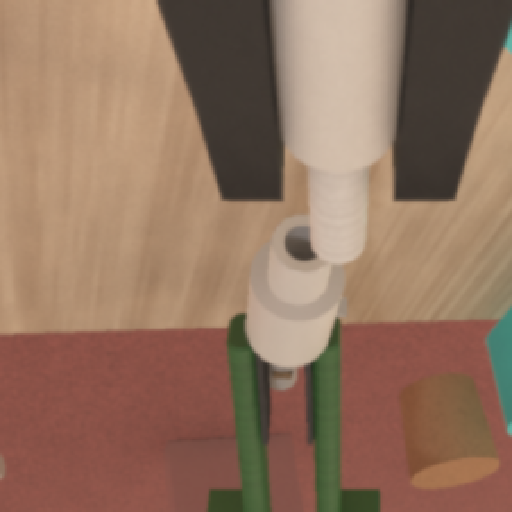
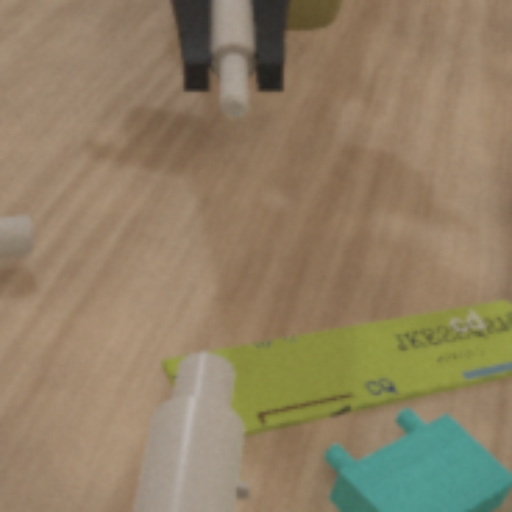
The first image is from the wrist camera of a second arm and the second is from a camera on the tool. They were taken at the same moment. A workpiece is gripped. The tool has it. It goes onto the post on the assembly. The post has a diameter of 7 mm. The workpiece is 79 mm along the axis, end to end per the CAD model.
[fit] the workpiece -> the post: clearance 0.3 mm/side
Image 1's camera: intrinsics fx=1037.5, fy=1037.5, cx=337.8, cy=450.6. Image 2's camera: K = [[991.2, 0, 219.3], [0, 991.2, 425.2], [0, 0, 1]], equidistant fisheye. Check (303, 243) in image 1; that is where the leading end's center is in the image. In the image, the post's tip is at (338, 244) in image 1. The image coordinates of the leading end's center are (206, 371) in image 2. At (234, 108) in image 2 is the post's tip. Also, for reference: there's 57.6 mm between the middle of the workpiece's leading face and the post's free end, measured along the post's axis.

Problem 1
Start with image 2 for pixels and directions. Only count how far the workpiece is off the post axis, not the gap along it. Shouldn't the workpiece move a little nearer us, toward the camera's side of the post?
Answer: Yes
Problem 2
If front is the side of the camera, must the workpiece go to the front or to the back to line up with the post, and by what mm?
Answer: To the front, 32.9 mm.
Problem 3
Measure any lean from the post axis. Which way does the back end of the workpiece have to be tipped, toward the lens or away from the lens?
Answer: Toward the lens
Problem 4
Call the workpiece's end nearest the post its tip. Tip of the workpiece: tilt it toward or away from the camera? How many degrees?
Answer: Away, 4°
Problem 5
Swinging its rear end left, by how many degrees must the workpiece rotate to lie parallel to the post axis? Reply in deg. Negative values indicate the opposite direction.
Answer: -7
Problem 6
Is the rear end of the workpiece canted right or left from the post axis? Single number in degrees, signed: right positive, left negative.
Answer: -7
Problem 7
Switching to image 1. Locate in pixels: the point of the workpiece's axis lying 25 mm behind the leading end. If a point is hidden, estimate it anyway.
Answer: (294, 294)
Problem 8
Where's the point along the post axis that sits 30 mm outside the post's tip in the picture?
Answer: (338, 340)
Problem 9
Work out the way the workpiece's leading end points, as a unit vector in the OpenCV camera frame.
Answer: [0.11, -0.25, -0.96]
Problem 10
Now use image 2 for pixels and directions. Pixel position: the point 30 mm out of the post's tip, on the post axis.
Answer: (237, 174)
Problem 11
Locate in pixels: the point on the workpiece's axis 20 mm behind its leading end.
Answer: (195, 443)
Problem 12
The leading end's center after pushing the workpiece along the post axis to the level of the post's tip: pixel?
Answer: (208, 218)
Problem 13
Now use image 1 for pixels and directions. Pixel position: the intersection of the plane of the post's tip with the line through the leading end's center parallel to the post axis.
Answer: (290, 34)
